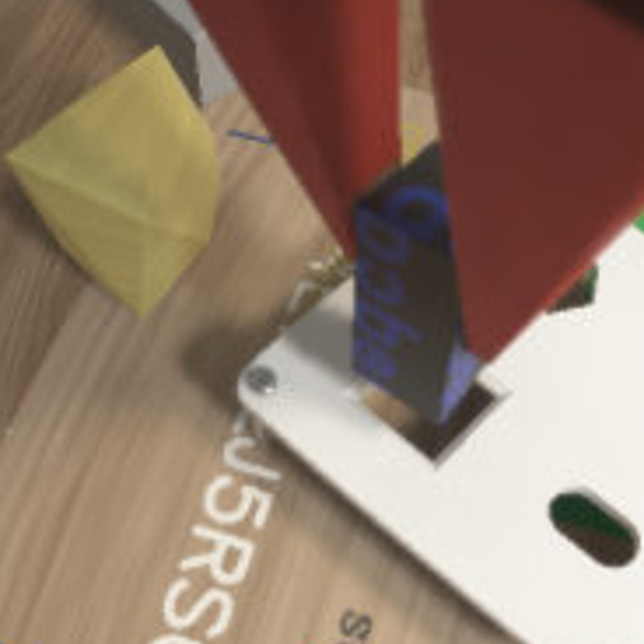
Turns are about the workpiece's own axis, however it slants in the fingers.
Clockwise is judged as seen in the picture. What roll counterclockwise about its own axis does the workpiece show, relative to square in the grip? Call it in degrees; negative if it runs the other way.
7
